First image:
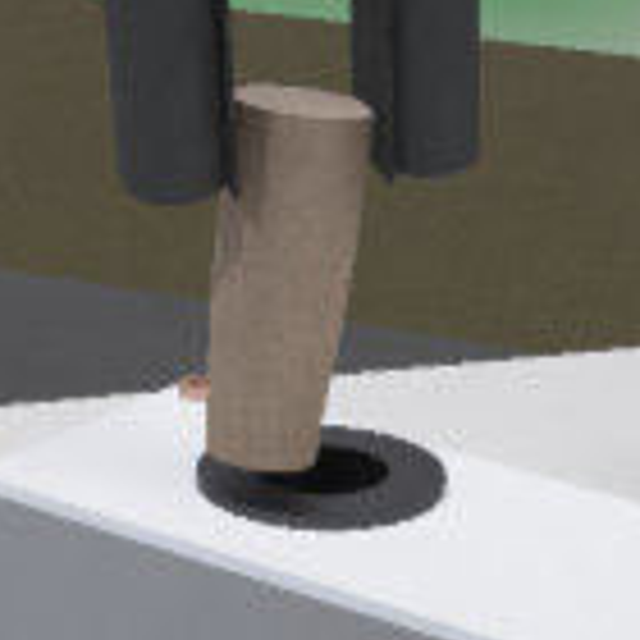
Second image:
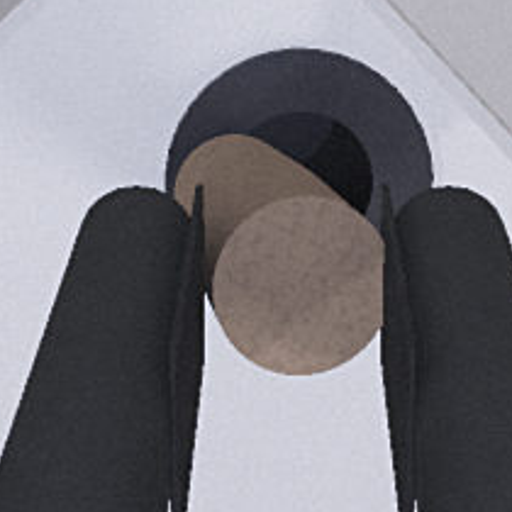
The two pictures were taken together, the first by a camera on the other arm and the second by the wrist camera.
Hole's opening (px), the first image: (321, 469)
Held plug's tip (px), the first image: (259, 452)
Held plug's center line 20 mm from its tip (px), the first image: (282, 265)
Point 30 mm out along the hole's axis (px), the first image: (332, 188)
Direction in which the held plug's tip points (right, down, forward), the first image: [-0.13, 0.90, 0.42]
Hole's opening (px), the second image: (300, 183)
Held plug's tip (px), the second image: (233, 193)
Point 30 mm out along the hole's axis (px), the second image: (330, 269)
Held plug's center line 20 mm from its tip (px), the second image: (268, 239)
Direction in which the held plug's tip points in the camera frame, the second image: [-0.18, -0.12, 0.98]
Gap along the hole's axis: 2.3 mm
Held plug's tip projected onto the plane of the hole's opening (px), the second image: (232, 187)
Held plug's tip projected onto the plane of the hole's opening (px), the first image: (259, 473)

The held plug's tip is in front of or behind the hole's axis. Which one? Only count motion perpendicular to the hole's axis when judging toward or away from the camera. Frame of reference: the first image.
In front

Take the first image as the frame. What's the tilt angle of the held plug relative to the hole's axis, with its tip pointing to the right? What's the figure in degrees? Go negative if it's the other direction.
-5

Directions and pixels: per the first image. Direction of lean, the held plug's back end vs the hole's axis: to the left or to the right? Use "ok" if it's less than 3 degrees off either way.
Right

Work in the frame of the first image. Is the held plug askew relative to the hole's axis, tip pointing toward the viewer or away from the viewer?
Toward

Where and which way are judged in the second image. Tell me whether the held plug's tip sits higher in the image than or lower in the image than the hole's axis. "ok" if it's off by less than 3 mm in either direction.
ok
